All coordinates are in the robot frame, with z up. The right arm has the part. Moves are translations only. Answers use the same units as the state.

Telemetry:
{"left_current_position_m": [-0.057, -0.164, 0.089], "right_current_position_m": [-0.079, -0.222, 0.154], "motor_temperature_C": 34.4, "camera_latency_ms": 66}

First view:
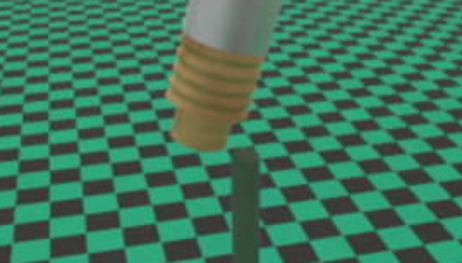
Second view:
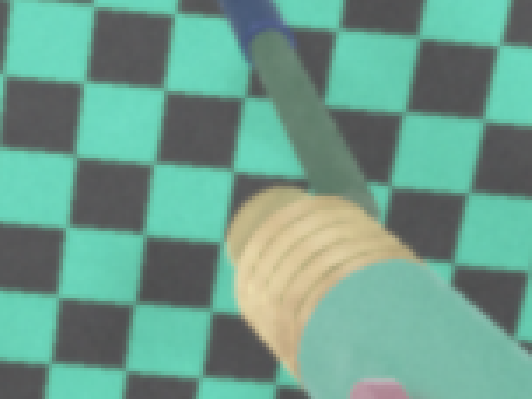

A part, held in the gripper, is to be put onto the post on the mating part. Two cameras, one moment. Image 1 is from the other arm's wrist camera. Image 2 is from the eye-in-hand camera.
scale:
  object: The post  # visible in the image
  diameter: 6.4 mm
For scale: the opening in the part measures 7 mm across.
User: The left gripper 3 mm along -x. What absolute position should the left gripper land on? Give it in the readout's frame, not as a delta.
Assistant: [-0.060, -0.164, 0.089]

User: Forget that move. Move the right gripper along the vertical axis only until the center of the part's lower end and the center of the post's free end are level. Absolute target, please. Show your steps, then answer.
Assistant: Now at [-0.079, -0.222, 0.154]
Move by [0.000, 0.000, -0.004]
x: -0.079 + 0.000 = -0.079
y: -0.222 + 0.000 = -0.222
z: 0.154 - 0.004 = 0.150
Answer: [-0.079, -0.222, 0.150]
